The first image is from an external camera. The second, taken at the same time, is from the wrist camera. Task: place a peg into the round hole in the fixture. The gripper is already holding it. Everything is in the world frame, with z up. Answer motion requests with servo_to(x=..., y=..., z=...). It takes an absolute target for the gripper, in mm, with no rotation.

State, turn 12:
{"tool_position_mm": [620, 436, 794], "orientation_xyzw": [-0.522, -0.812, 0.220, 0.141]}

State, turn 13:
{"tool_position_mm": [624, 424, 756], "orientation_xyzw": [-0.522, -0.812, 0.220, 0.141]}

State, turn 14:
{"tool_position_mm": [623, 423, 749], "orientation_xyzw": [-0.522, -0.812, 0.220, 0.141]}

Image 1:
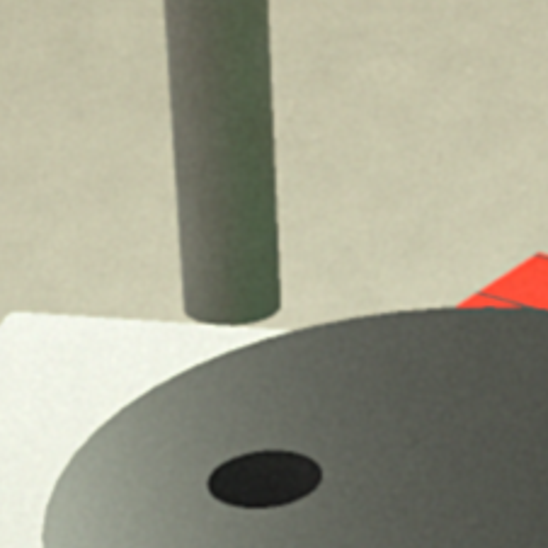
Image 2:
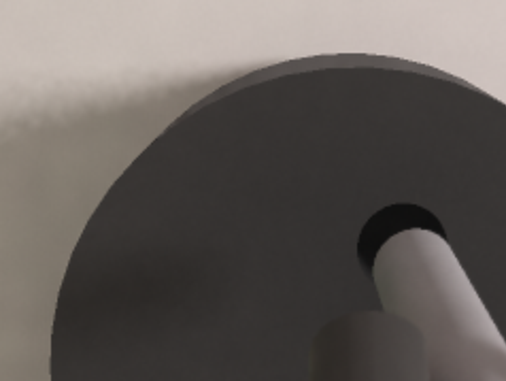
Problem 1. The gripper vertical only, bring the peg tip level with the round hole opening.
servo_to(x=623, y=423, z=729)
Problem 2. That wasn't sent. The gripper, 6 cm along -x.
servo_to(x=563, y=423, z=749)
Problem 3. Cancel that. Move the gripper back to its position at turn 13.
servo_to(x=624, y=424, z=756)
